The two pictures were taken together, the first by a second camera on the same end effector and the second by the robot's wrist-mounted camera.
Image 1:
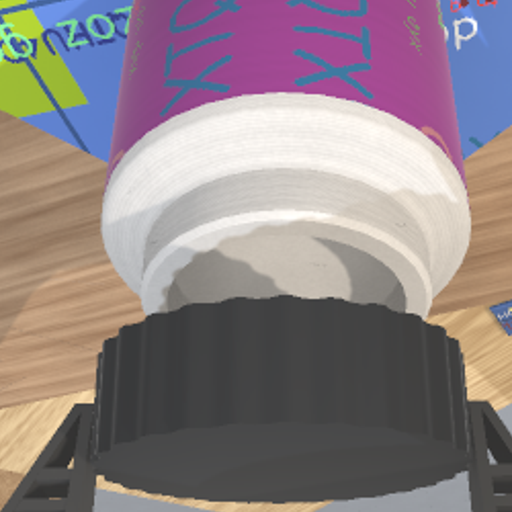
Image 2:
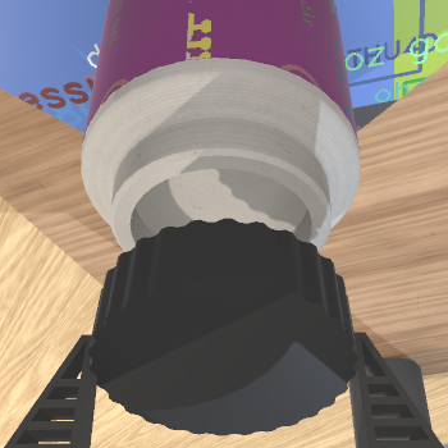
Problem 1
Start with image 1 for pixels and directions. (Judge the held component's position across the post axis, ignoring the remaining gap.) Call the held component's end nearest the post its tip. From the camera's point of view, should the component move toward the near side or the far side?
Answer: Toward the far side.
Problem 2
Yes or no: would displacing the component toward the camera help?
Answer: No
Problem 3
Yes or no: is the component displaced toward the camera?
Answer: Yes
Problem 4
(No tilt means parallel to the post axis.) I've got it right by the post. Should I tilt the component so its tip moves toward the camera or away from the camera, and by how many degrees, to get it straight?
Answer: Tip away from the camera, 11°
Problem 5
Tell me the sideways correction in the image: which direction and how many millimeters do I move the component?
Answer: Right, 0.8 mm
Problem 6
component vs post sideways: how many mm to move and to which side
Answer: 0.8 mm, right
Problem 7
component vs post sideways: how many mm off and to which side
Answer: 0.8 mm, left
